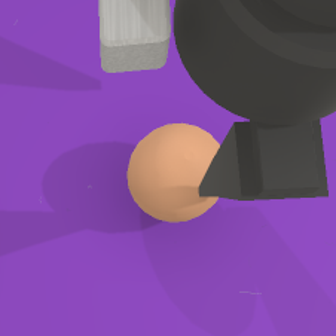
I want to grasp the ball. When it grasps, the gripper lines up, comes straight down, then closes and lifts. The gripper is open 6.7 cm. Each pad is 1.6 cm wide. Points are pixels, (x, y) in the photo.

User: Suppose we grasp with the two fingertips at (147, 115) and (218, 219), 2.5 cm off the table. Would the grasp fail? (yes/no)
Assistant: no
